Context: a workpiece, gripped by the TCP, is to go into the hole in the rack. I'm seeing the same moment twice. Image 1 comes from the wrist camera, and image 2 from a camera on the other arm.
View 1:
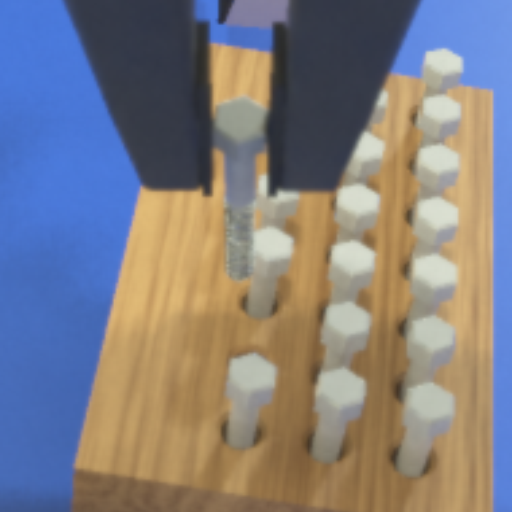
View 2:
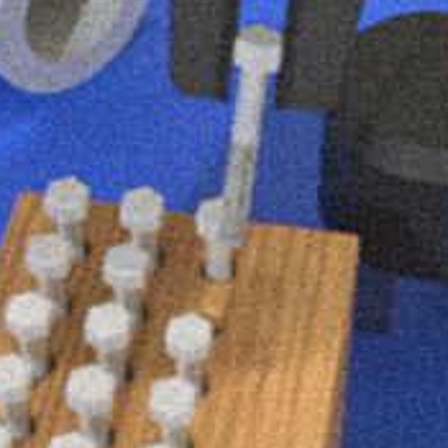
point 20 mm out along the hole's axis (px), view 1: [275, 236]
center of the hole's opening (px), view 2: [204, 324]
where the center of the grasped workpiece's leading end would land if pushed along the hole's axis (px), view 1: [223, 360]
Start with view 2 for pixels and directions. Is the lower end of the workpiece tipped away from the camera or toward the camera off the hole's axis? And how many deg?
toward, 11°
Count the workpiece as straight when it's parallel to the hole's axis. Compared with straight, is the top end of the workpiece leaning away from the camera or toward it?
Away
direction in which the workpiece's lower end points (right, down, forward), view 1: [-0.02, 0.51, 0.86]
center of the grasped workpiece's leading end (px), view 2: [230, 240]
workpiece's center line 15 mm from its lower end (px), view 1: [240, 187]
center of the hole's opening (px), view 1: [251, 363]
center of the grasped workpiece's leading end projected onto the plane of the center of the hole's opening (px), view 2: [229, 325]
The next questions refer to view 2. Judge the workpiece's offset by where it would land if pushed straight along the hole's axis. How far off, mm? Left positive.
-3 mm
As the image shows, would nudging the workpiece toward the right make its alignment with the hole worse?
Yes
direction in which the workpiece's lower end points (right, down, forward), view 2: [-0.14, 0.78, 0.62]
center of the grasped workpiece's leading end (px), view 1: [239, 269]
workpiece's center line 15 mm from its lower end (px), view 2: [247, 125]
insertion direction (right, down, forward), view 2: [-0.02, 0.64, 0.77]
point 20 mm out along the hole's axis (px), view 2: [203, 205]
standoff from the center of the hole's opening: 15 mm
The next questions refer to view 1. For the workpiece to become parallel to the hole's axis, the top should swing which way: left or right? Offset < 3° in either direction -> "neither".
right
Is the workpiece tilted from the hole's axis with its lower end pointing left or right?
right
